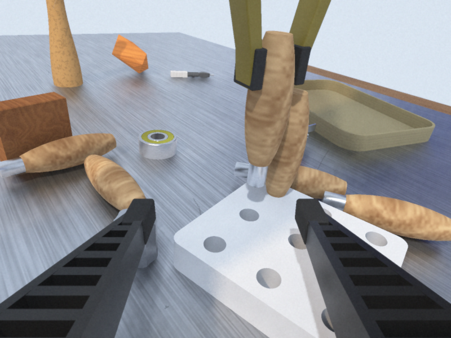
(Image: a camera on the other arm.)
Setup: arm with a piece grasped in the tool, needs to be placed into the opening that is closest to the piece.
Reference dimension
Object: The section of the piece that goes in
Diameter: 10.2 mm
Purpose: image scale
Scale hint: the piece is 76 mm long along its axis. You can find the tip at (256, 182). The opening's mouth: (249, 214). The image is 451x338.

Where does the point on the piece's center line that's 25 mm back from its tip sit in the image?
(262, 141)
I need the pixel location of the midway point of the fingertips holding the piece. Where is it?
(269, 83)
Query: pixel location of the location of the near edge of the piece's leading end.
(255, 187)
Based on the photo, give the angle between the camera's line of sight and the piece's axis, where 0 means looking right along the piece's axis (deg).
57
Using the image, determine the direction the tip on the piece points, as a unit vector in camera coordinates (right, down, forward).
[-0.08, 0.86, 0.51]
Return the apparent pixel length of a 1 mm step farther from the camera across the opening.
1.2
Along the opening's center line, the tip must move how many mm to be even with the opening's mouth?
15.0 mm
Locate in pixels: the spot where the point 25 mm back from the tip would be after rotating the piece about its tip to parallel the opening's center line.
(262, 141)
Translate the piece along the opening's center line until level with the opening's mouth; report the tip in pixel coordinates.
(252, 204)
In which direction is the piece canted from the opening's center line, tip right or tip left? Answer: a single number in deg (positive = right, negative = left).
0
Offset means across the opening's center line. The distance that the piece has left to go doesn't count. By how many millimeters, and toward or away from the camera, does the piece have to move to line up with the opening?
9.8 mm toward the camera.
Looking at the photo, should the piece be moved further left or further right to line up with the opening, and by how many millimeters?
Further left, 0.9 mm
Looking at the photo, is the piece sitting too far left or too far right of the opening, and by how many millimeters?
Too far right, 0.9 mm
